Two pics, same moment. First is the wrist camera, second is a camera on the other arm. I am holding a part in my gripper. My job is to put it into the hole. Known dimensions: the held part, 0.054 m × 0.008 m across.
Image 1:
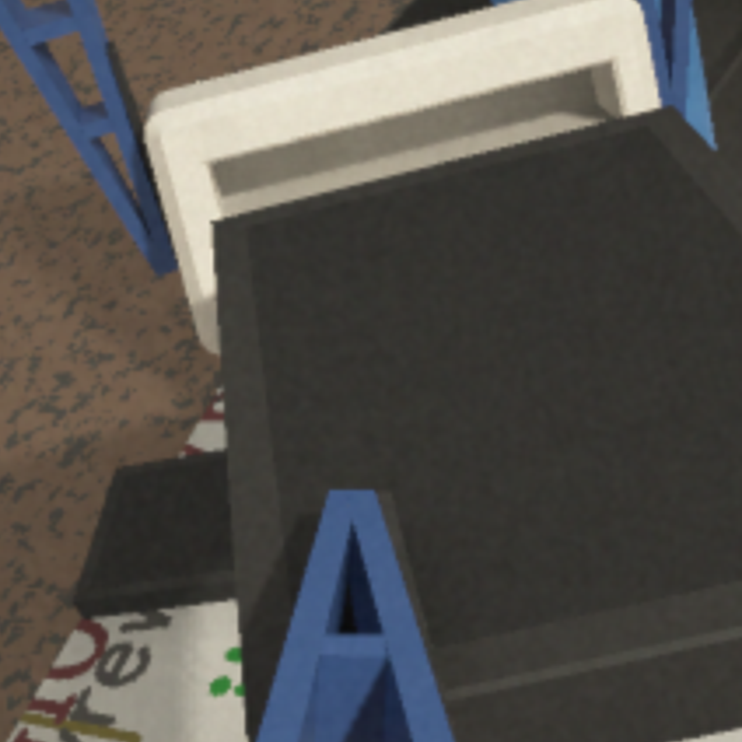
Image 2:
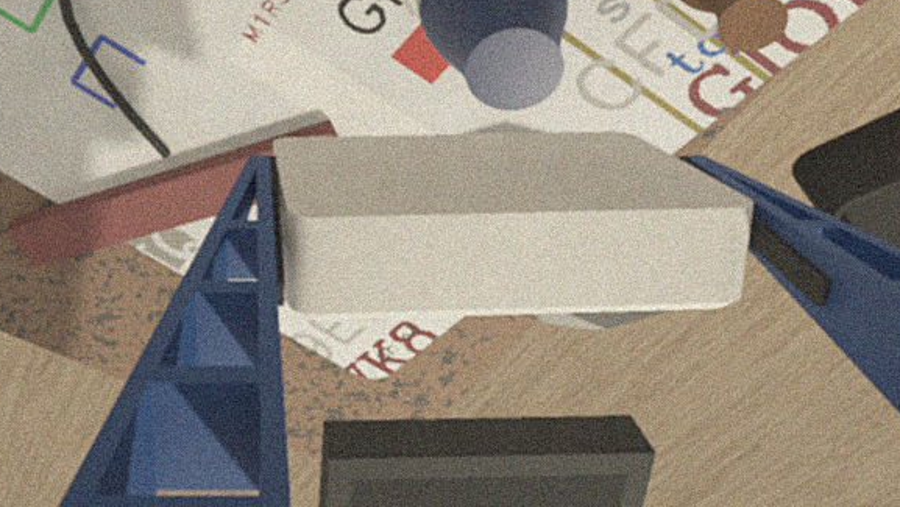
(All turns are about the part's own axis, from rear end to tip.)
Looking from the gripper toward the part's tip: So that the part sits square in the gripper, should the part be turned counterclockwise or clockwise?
Clockwise

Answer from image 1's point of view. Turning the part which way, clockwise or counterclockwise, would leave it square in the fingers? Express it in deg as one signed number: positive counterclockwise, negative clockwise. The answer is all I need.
-16

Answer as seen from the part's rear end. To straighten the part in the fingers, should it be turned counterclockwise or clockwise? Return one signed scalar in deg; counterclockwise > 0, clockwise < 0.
-16

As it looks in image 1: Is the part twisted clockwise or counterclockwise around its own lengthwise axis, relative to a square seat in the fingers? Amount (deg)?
Counterclockwise, 16°
